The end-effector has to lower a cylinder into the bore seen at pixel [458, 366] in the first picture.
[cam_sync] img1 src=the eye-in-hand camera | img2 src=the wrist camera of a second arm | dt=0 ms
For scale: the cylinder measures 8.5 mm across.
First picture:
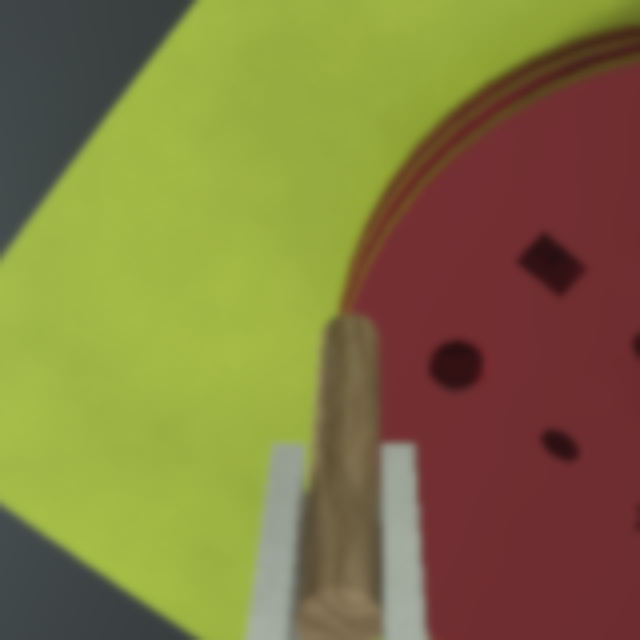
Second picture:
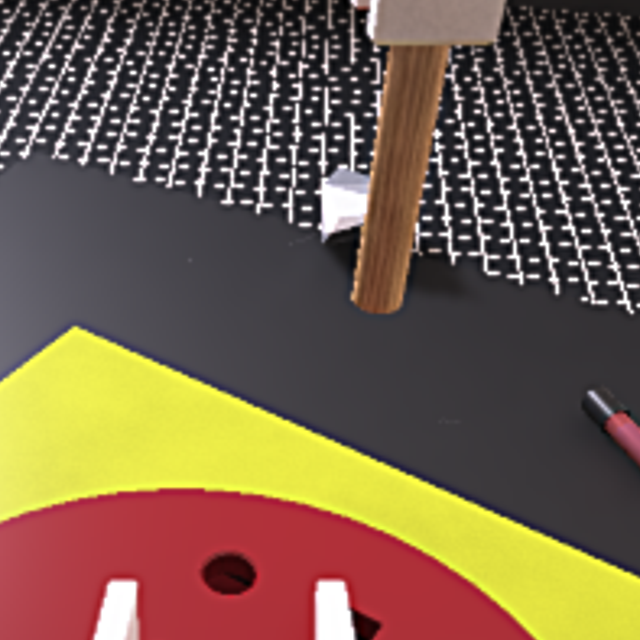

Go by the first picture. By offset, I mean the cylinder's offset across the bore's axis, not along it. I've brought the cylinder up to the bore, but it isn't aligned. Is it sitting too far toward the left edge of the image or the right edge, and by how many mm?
The left edge, 17.5 mm

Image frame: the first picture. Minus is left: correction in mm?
17.5 mm

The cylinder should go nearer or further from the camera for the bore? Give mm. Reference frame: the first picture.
Further, 26.9 mm.

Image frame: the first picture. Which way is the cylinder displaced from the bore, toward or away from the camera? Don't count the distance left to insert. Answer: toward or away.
toward
